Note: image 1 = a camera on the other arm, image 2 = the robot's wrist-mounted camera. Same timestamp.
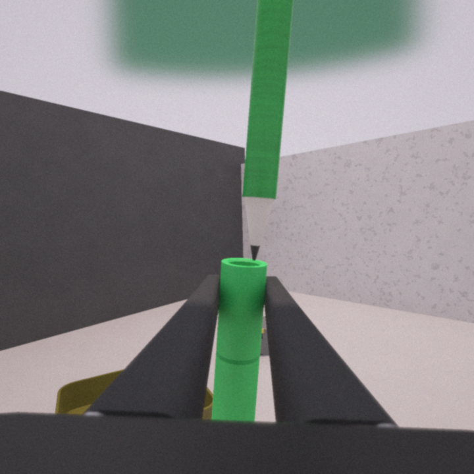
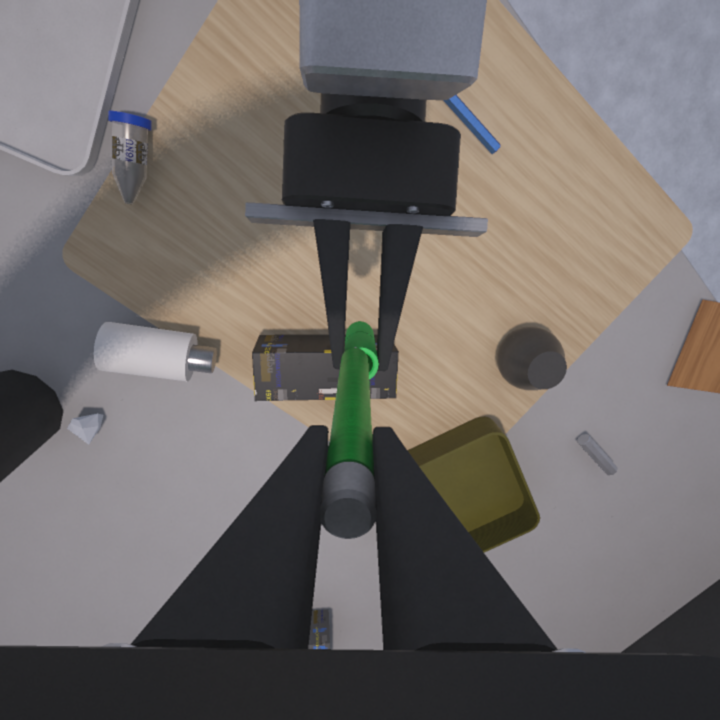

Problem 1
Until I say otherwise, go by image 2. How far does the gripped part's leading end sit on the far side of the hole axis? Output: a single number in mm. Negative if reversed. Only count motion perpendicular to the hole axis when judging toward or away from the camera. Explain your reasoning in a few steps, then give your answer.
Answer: Image 2: leading end at [355, 347], hole at [360, 364]
Image 1: leading end at [254, 260], hole at [244, 262]
Let g be the gap along the axis, d the offset away from image 2's camera, and s the offset to the right in image 2
s ≈ -2.2 mm
In image 2 it looks -6.9 mm out along the axis: 0.29 g + 0.96 d + 0.02 s = -6.9
In image 1 it looks 0.8 mm out along the axis: 0.98 g + 0.19 d - 0.02 s = 0.8
Solving: g = 2.3 mm, d = -7.8 mm
=> -7.8
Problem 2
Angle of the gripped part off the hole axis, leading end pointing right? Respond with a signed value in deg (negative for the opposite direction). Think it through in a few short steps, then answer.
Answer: Leading end at [355, 347]
50 mm back along its center line: [353, 390]
If it were straight, that would be at [354, 389]
The difference has a component of 1.2 px left
At about 3.32 px/mm, that's 1.2 / 3.32 = 0.4 mm
Its rear end leans asin(0.4 / 50) = 0° that way
=> 0
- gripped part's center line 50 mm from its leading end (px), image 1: [268, 83]
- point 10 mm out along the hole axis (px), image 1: [246, 231]
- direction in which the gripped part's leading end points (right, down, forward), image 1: [-0.08, 0.99, 0.10]
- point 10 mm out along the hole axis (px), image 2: [360, 372]
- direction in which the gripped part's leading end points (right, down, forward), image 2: [0.00, -0.28, 0.96]
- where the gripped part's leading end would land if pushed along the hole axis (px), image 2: [355, 346]
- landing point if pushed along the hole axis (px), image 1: [253, 267]
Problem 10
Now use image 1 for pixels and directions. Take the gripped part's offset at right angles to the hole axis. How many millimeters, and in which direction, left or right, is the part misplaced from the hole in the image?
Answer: 2.9 mm, right
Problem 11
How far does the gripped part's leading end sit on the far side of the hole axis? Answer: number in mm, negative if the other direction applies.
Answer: -7.7
